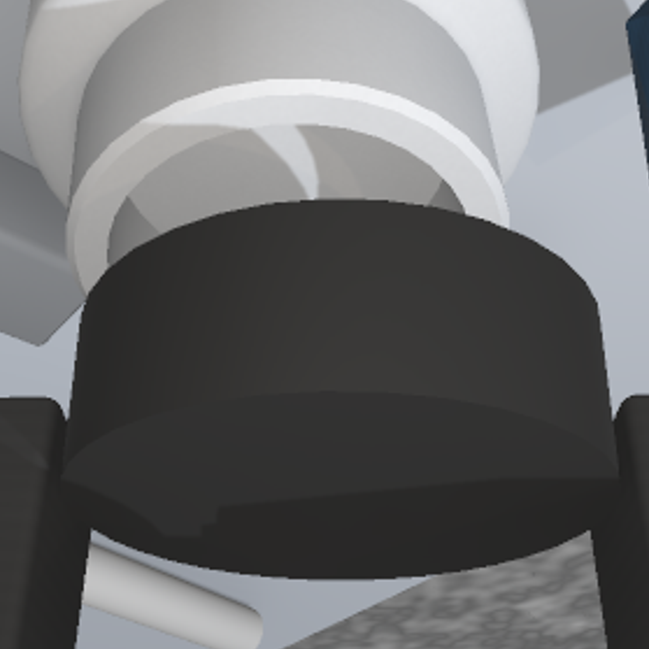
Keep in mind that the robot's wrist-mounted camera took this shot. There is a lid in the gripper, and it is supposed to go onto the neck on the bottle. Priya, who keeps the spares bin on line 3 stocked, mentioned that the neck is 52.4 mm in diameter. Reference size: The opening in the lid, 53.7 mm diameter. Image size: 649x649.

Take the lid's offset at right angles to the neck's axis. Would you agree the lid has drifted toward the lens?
No
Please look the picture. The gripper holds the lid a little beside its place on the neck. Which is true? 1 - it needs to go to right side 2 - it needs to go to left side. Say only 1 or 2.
2
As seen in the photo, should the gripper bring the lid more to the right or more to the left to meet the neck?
It should bring it more to the left.
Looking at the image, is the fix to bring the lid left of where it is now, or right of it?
The fix is to bring it left.
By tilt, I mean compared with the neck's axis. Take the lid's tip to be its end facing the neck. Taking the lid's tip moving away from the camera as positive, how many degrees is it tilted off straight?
-9°
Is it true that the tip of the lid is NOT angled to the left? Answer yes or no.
yes
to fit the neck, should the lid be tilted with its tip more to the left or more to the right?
left
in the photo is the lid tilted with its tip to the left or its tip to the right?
right
